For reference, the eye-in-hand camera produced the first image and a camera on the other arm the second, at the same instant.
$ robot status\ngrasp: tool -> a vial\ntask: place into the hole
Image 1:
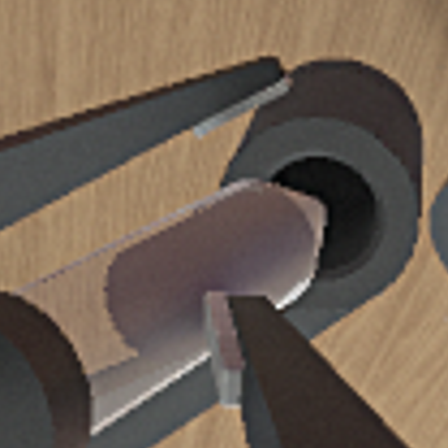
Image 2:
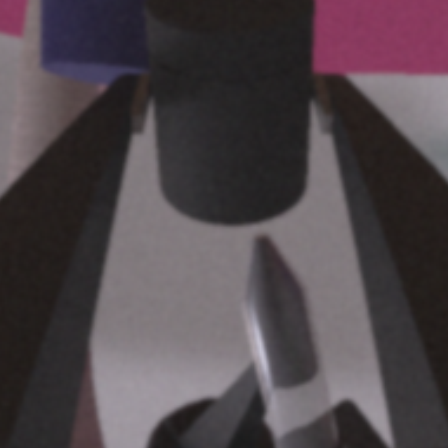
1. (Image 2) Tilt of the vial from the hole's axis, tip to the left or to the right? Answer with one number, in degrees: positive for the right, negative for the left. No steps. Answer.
-11.8
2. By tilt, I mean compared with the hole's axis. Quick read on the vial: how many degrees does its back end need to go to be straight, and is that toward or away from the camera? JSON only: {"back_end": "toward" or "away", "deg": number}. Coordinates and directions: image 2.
{"back_end": "away", "deg": 18.7}
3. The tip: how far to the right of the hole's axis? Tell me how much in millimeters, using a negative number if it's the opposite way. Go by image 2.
6.5
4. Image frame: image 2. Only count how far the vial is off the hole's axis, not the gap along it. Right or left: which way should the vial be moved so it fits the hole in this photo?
left
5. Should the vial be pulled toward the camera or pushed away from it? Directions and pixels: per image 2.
pulled
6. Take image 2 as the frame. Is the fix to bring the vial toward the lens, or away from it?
Toward the lens, 5.0 mm.
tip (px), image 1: (312, 212)
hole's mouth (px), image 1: (317, 217)
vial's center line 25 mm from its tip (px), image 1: (227, 261)
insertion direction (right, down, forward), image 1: [0.26, -0.42, 0.87]
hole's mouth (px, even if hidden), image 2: (233, 180)
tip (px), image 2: (260, 236)
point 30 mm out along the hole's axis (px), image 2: (235, 273)
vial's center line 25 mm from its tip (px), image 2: (279, 319)
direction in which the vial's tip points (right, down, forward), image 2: [-0.22, -0.96, -0.18]
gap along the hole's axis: 21.8 mm
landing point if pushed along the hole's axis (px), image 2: (261, 167)
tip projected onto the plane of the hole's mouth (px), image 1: (324, 170)
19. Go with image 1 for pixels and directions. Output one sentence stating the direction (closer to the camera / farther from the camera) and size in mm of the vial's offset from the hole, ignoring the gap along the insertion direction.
The vial is 8.2 mm closer to the camera.
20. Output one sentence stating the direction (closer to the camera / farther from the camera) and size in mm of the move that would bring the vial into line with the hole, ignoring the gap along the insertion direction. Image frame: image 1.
Move it 8.2 mm farther from the camera.
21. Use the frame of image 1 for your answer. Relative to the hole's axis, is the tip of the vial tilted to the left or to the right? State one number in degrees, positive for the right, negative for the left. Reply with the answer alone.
21.6
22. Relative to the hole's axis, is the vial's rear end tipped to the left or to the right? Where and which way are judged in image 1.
left
